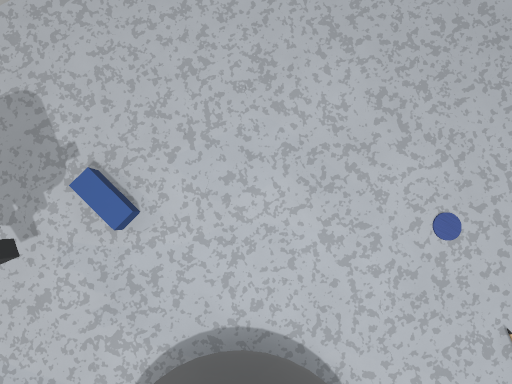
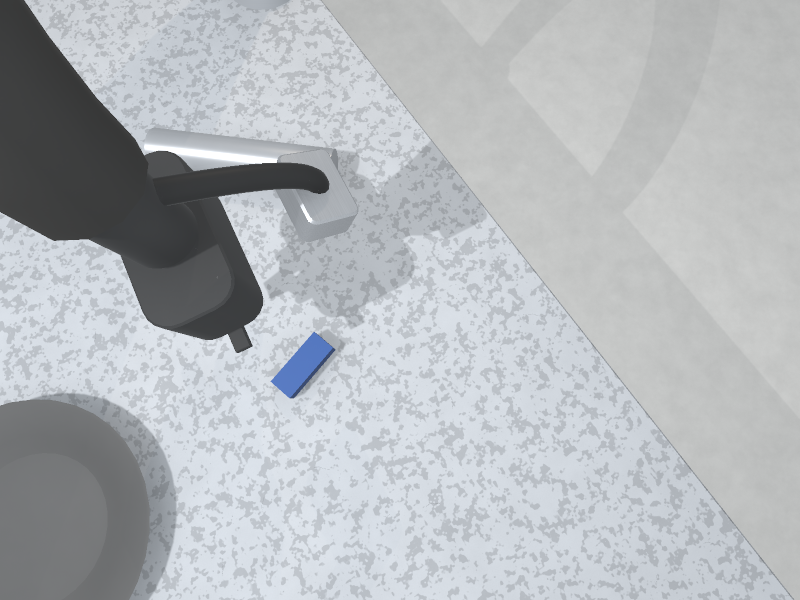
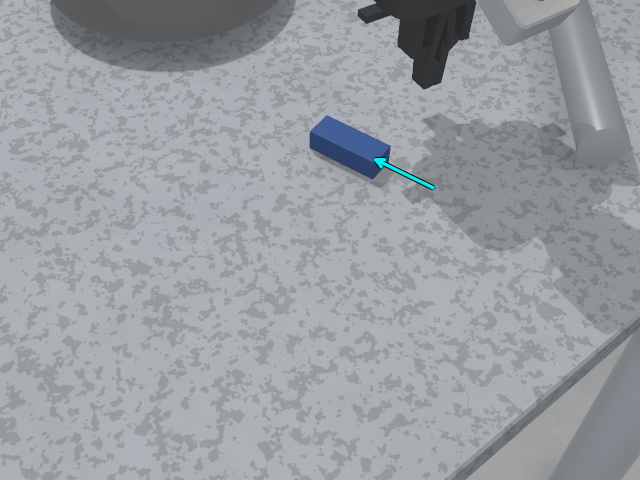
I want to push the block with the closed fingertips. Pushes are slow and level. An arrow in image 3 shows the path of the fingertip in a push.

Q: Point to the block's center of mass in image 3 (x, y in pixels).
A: [349, 146]
